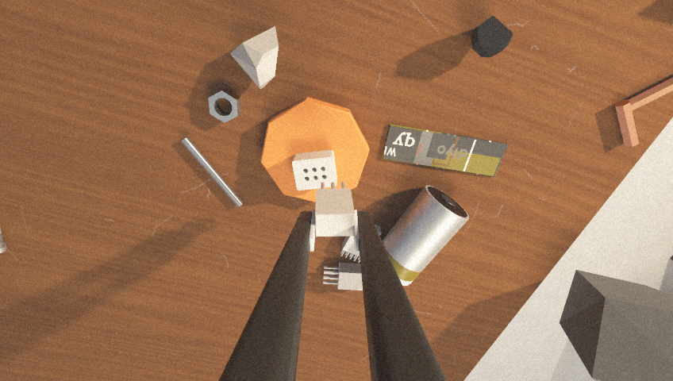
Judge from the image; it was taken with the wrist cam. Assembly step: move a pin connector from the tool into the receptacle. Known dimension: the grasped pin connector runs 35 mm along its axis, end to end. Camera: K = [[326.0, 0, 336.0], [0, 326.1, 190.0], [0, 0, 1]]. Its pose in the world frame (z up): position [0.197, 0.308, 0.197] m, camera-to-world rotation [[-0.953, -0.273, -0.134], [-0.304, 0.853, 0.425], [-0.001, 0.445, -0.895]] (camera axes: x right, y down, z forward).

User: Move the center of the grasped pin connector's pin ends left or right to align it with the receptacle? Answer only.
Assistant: Left

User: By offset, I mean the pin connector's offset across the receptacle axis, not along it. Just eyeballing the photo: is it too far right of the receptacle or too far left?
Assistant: It's too far right.

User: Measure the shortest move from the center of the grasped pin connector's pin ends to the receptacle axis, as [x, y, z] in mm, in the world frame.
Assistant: [9.6, 6.0, 0.0]

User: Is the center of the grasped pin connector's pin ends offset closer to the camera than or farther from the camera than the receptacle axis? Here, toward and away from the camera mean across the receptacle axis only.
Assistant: Closer

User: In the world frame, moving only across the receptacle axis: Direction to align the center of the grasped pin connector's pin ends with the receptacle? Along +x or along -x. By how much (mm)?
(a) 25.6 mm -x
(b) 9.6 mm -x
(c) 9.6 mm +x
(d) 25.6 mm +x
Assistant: c

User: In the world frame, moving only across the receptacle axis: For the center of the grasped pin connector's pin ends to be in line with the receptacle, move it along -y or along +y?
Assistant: +y

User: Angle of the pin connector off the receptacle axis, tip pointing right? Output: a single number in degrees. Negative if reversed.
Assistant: -2

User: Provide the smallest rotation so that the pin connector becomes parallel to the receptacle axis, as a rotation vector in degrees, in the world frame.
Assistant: [0, 2, 0]

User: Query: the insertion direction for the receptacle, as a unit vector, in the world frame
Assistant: [0.00, 0.00, -1.00]

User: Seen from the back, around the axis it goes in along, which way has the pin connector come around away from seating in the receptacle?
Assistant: Clockwise

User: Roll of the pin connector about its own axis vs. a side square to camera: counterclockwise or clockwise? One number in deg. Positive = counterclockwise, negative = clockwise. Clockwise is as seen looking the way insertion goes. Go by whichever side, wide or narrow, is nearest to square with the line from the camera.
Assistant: -2
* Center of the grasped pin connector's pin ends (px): (333, 188)
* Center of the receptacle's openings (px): (314, 174)
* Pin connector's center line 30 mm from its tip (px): (334, 219)
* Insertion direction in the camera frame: [0.00, -0.45, 0.90]
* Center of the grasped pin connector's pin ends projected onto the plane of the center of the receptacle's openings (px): (333, 169)
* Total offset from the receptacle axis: 11.3 mm
